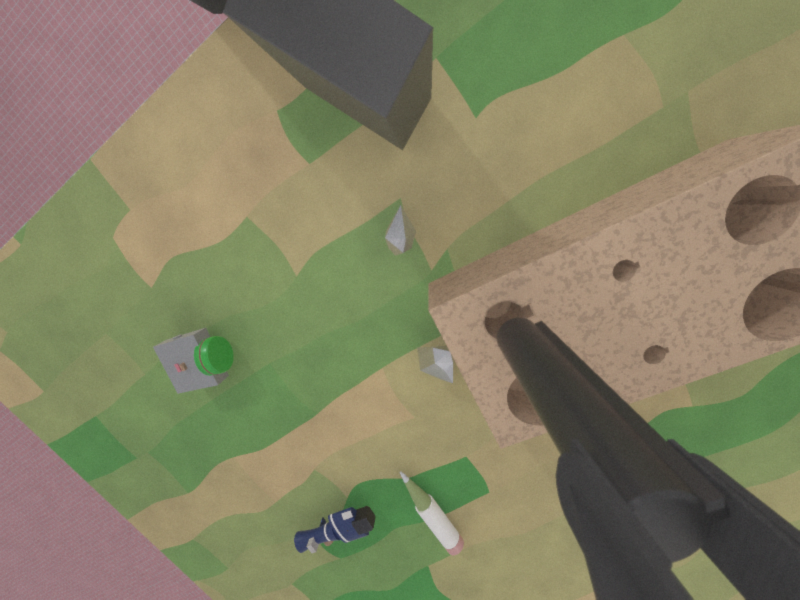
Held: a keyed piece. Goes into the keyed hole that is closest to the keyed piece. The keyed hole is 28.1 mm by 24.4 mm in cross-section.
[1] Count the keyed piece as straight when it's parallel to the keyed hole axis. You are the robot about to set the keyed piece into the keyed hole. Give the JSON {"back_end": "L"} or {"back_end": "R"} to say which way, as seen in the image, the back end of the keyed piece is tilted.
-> {"back_end": "R"}

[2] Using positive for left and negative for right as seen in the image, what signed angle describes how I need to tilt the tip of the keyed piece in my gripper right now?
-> -3°

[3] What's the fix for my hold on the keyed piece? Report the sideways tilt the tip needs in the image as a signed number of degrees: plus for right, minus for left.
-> 3°

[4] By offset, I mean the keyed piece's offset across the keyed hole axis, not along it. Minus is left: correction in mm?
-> -4 mm

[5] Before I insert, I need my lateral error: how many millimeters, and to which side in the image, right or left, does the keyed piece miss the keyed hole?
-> 4 mm, right

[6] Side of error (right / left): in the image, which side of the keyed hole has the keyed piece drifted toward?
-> Right

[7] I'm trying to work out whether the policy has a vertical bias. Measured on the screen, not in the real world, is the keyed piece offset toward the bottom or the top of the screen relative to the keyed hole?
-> Bottom

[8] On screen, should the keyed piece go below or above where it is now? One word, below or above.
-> above
